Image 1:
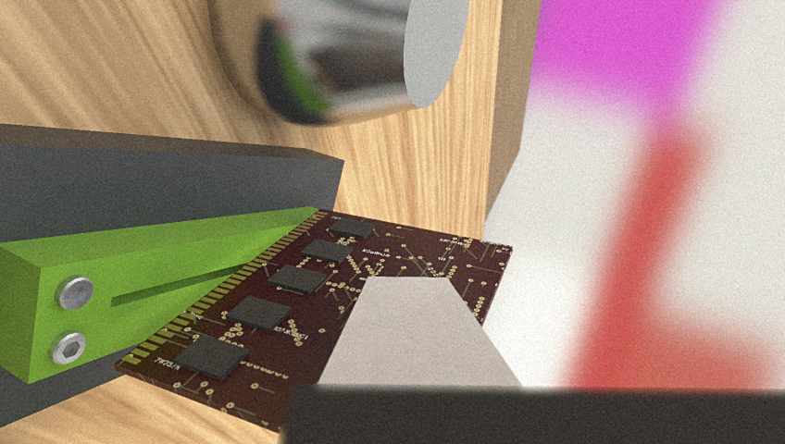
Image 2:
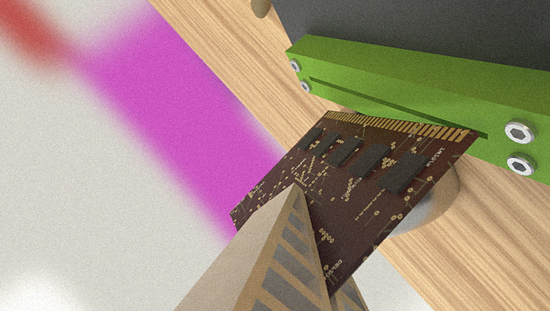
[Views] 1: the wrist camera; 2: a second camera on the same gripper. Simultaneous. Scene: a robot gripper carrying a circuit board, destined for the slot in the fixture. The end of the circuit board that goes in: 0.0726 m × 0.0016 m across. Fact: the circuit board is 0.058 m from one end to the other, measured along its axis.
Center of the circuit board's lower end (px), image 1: (243, 269)
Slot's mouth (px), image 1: (242, 267)
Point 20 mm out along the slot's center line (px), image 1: (307, 295)
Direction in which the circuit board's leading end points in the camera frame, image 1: [-0.92, -0.18, 0.34]
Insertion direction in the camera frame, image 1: [-0.89, -0.31, 0.35]
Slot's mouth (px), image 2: (375, 99)
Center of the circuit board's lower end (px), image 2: (380, 118)
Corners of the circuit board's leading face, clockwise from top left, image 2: (330, 110), (471, 128), (474, 134), (332, 112)
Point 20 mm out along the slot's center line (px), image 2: (330, 139)
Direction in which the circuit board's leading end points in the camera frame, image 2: [0.69, -0.72, 0.07]
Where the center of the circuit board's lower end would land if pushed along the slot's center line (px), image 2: (390, 109)
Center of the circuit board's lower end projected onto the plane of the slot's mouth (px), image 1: (229, 262)
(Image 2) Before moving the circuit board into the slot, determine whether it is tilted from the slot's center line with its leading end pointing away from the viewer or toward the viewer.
Toward
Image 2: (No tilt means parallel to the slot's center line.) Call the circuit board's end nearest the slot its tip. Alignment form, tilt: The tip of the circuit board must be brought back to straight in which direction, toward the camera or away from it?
The tip must be brought back 6° away from the camera.
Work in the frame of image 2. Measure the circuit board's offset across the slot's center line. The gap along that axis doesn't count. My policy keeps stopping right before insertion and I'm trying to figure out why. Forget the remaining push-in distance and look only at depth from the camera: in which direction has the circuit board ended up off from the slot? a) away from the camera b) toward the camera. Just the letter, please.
b
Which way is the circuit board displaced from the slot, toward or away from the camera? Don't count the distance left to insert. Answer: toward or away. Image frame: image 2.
toward
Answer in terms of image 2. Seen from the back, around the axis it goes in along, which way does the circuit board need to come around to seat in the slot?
Clockwise
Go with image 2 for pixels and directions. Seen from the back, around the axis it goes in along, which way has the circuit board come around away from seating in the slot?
Counterclockwise
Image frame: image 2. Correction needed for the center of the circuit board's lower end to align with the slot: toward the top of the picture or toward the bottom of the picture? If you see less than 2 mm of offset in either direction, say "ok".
Up
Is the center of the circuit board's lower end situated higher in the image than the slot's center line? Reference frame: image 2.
No
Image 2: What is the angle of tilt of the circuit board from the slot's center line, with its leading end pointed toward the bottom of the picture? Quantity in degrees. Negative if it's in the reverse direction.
-4
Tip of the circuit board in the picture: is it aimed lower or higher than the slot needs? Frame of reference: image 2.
higher
